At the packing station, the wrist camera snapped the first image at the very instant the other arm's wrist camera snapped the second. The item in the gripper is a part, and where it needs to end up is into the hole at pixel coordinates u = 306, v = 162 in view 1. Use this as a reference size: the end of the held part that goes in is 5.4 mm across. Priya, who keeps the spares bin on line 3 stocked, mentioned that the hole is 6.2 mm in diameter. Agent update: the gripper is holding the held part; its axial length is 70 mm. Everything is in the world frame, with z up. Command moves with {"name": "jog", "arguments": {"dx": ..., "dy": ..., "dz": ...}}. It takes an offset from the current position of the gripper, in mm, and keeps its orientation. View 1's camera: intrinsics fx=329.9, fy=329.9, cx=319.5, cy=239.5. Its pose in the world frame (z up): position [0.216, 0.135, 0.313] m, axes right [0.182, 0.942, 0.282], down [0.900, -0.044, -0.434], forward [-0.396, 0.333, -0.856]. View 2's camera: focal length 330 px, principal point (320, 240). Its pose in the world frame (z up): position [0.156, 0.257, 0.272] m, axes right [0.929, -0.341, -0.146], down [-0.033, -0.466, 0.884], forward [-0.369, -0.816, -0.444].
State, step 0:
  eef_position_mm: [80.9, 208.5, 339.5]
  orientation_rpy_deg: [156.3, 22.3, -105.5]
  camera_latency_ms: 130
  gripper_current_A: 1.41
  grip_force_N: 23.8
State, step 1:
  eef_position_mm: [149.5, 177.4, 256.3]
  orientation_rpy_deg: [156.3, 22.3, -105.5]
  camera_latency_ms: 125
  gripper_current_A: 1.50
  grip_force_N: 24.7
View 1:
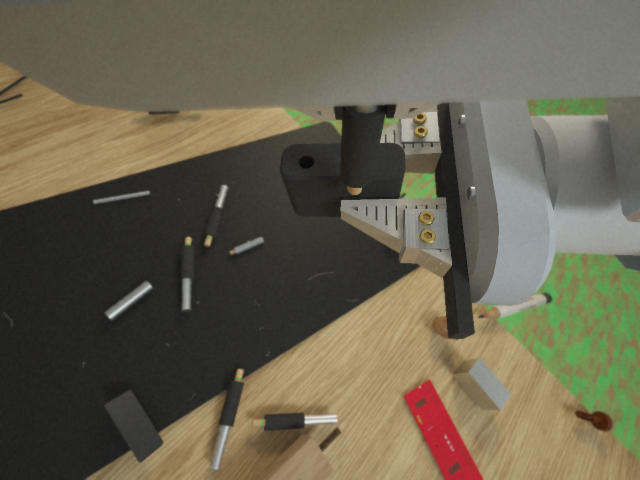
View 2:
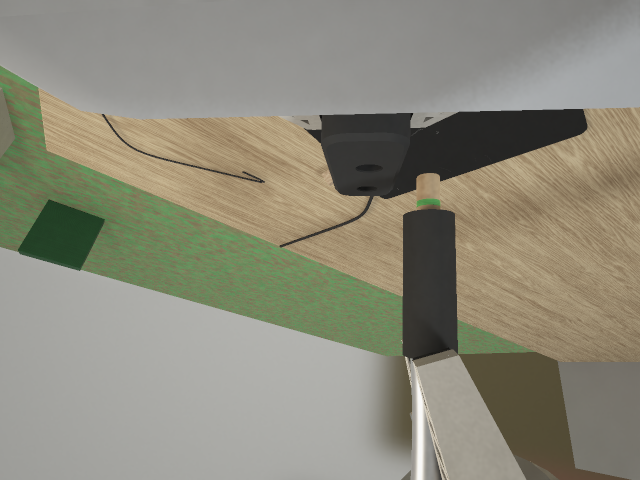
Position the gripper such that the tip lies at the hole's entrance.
{"name": "jog", "arguments": {"dx": -18.9, "dy": -13.7, "dz": -8.4}}

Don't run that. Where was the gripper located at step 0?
[80.9, 208.5, 339.5]
